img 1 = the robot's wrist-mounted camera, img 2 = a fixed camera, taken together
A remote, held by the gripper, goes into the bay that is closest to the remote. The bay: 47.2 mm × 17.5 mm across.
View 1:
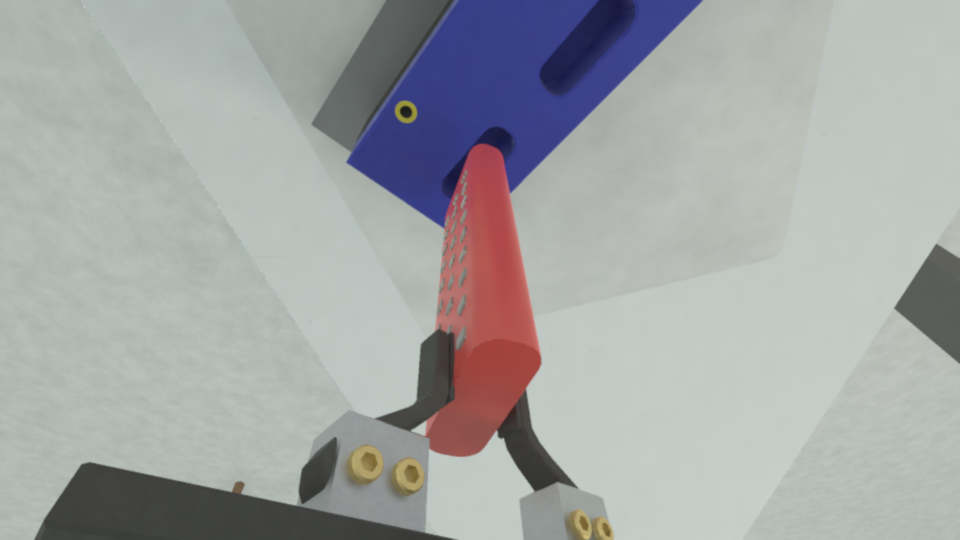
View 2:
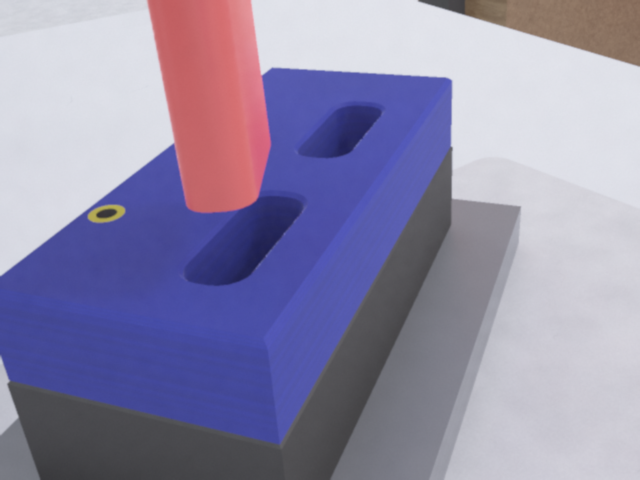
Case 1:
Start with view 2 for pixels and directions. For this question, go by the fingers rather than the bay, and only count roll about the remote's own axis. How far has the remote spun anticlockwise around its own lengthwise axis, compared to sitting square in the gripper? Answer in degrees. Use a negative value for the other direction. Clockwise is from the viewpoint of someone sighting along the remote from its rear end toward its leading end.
+19.4

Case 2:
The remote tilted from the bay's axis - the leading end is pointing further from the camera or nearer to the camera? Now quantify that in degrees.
Nearer, 3.0 degrees

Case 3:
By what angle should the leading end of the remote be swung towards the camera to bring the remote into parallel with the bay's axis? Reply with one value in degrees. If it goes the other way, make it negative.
-3.0

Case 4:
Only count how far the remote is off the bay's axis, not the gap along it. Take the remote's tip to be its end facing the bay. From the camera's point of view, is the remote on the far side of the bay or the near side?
The near side

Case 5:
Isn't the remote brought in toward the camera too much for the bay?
Yes

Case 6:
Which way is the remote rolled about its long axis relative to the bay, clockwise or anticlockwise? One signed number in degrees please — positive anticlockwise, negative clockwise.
+19.6

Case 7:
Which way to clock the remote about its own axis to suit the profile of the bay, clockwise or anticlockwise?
Clockwise

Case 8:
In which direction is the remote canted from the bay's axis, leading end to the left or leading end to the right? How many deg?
Right, 1.4 degrees

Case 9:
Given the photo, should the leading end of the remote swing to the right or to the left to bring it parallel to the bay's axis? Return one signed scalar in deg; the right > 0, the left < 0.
-1.4
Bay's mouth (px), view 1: (476, 167)
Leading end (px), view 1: (473, 190)
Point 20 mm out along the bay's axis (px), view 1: (477, 185)
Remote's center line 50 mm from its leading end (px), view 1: (474, 245)
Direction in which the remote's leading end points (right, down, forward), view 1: [-0.02, -0.58, 0.81]
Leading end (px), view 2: (231, 171)
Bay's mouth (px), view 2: (246, 233)
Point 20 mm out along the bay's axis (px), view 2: (237, 162)
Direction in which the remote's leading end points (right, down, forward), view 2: [0.10, 0.88, 0.46]
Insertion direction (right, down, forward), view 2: [0.06, 0.86, 0.50]
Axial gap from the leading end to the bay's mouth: 19.3 mm
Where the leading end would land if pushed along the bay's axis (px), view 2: (241, 239)
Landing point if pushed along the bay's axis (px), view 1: (472, 172)

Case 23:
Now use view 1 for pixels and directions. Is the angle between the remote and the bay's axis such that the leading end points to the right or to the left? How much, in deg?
Right, 0.6 degrees
